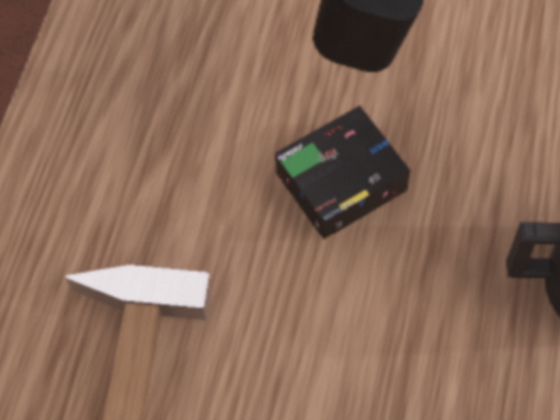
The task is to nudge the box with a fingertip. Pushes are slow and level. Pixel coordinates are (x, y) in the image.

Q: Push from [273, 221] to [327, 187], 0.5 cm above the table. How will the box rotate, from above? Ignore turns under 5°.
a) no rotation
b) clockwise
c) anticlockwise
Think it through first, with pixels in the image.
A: In the image, it goes mostly right.
The center of mass is at [341, 172]. Projected to the push's height, it's at [341, 178].
The push's line passes through the center of mass.
Pushing right, through the center of mass, slides it with almost no turn.
Answer: a
